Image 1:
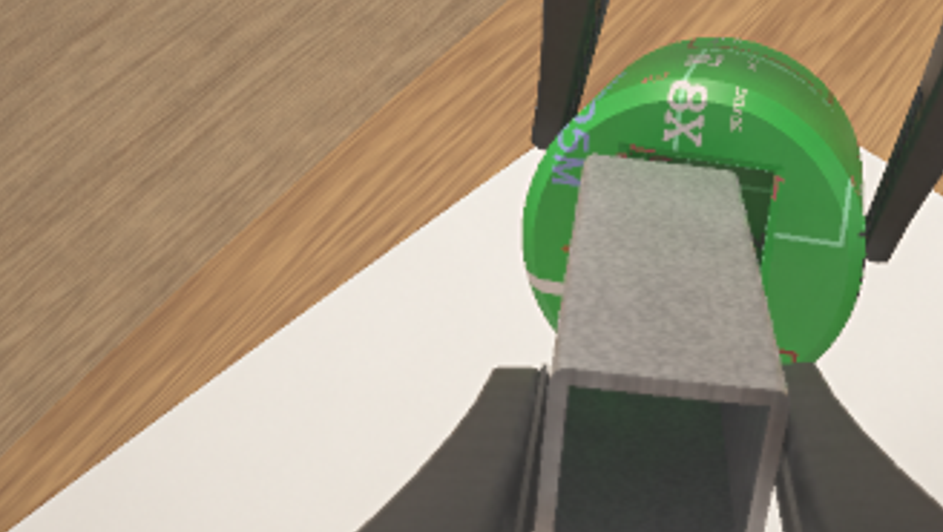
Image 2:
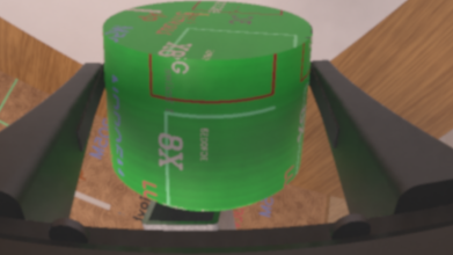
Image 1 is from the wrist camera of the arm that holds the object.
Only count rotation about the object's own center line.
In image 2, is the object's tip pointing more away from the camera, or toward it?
Toward
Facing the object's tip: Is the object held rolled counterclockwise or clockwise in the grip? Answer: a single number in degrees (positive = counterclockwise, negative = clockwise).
+8.1
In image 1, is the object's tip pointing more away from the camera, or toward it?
Away
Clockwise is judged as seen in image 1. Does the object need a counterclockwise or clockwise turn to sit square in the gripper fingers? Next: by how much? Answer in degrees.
8.1° counterclockwise
